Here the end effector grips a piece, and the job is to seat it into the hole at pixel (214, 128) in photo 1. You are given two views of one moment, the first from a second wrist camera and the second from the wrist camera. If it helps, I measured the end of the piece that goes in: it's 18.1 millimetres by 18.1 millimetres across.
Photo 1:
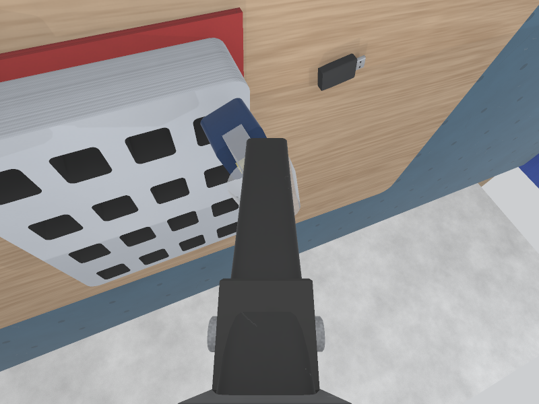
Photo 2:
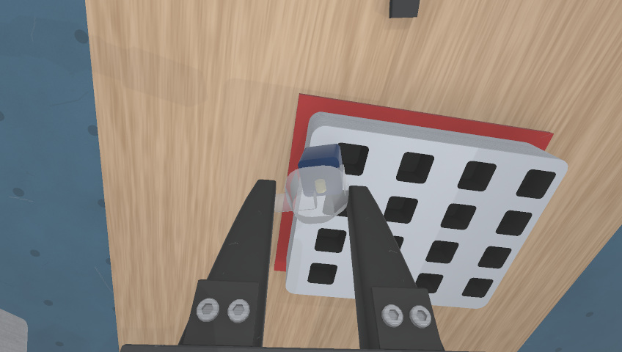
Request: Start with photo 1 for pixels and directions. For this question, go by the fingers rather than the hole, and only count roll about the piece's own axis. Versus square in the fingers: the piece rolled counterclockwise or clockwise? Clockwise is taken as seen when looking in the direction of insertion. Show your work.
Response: Across its tip, its midline runs from (209, 135) to (247, 112)
Square in the fingers, that would run from (207, 131) to (248, 116)
So it's rolled about 15° counterclockwise
So: Counterclockwise

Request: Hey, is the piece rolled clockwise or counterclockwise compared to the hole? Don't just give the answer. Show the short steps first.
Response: Across its tip, its midline runs from (209, 135) to (247, 112)
Matched to the hole, that would run from (207, 130) to (248, 117)
So it's rolled about 19° counterclockwise
So: Counterclockwise

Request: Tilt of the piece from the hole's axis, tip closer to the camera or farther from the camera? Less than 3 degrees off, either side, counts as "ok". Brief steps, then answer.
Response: Tip at (228, 123)
10 mm back along its center line: (237, 139)
If it were straight, that would be at (237, 142)
The difference has a component of 2.8 px closer to the camera
At about 1.65 px/mm, that's 2.8 / 1.65 = 1.7 mm
Its back end leans asin(1.7 / 10) = 10° that way, so its tip points farther from the camera
So: Farther

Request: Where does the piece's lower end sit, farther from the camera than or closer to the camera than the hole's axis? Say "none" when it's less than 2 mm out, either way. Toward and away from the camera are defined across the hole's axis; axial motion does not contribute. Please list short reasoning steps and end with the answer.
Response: Photo 1: tip at (228, 123), hole at (214, 128)
Photo 2: tip at (324, 161), hole at (349, 159)
Let g be the gap along the axis, d the offset away from photo 1's camera, and s the offset to the right in photo 1
s ≈ 6.0 mm
In photo 1 it looks 0.3 mm out along the axis: 0.76 g + 0.65 d - 0.02 s = 0.3
In photo 2 it looks -12.3 mm across the axis (right is positive): 0.94 d + 0.35 s = -12.3
Solving: g = 13.7 mm, d = -15.3 mm
So: Closer
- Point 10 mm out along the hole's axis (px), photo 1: (222, 145)
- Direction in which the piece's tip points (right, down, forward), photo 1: [-0.41, -0.71, 0.57]
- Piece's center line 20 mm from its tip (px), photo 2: (320, 178)
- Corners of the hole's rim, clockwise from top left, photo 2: (337, 141), (370, 146), (362, 176), (330, 172)
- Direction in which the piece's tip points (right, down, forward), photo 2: [0.13, -0.41, 0.90]
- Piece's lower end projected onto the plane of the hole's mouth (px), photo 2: (321, 151)
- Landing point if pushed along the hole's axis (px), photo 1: (217, 100)
